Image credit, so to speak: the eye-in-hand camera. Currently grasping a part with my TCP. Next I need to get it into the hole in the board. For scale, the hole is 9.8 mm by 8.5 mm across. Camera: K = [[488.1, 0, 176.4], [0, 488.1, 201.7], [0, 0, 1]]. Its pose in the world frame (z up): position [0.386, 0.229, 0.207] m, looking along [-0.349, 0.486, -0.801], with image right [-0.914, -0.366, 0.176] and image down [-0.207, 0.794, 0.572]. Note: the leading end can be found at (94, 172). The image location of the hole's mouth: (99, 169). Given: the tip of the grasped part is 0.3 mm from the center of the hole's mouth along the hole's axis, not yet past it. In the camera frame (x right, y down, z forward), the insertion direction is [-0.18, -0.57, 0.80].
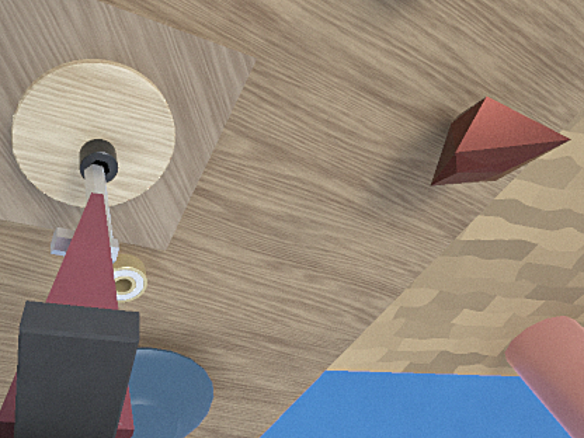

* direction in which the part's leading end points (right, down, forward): [-0.19, -0.60, 0.77]
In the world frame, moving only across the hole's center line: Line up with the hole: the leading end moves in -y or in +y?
-y
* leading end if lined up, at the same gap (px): (99, 169)
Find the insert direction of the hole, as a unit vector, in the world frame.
[0.00, 0.00, -1.00]
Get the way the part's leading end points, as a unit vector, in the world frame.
[0.02, -0.04, -1.00]
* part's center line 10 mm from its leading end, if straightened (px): (95, 184)
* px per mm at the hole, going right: 2.3
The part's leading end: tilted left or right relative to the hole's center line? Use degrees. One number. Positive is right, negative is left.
-0.6
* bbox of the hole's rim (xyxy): [88, 159, 109, 178]
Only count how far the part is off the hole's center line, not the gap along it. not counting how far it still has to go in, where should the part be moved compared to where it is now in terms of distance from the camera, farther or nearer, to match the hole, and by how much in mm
nearer, 1.2 mm
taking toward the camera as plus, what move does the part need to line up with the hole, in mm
+1.2 mm
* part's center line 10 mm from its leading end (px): (95, 185)
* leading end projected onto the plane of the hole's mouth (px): (94, 171)
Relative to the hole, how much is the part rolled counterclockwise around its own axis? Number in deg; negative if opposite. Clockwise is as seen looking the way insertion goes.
-1.8
